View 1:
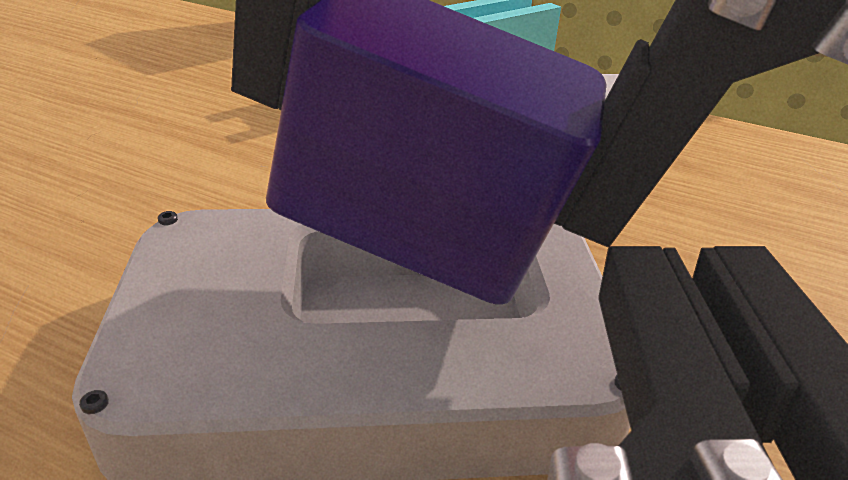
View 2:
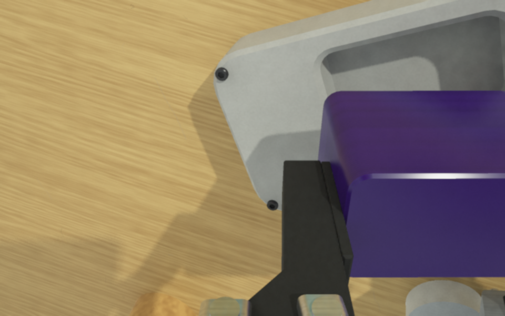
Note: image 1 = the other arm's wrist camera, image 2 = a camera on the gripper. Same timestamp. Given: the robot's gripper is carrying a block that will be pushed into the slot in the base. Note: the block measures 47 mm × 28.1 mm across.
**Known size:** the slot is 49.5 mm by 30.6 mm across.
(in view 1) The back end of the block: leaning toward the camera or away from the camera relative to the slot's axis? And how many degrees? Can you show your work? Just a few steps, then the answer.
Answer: If it were straight, the block would be seen about 56° from end-on
It's seen about 52° from end-on
Its back end leans 56 - 52 = 4° toward the camera, so its leading end points away from the camera
=> 4 deg toward
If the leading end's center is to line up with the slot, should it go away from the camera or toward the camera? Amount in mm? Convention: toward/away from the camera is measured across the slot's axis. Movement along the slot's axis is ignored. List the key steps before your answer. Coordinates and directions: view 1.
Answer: View 1: leading end at (405, 216), slot at (413, 263)
View 2: leading end at (409, 138), slot at (413, 89)
Let g be the gap along the axis, d the offset away from view 1's camera, and s the offset to the right in view 1
s ≈ -2.1 mm
In view 1 it looks 8.9 mm out along the axis: 0.78 g + 0.62 d + 0.01 s = 8.9
In view 2 it looks 12.6 mm out along the axis: 0.42 g - 0.91 d = 12.6
Solving: g = 16.4 mm, d = -6.3 mm
=> 6.3 mm away
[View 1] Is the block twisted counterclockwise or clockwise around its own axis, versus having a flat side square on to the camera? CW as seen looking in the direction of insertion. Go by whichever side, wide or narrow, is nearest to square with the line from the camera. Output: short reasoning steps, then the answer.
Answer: Across its leading end, its midline runs from (293, 169) to (517, 263)
Square to the camera, that would run from (290, 174) to (518, 257)
So it's rolled about 5° clockwise
=> clockwise
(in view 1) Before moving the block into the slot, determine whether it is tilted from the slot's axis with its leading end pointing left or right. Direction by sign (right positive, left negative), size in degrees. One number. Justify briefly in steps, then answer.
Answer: Leading end at (405, 216)
30 mm back along its center line: (455, 76)
If it were straight, that would be at (409, 62)
The difference has a component of 46.1 px right
At about 6.22 px/mm, that's 46.1 / 6.22 = 7.4 mm
Its back end leans asin(7.4 / 30) = 14° that way, so its leading end points left
=> -14
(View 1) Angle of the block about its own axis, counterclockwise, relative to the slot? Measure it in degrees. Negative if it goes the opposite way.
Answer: -20
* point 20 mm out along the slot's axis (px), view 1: (417, 182)
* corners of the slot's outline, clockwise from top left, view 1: (299, 223), (515, 220), (545, 310), (288, 317)
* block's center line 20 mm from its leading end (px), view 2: (434, 185)
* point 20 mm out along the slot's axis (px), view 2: (416, 123)
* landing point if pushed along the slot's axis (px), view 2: (407, 109)
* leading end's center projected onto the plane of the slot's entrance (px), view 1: (403, 282)
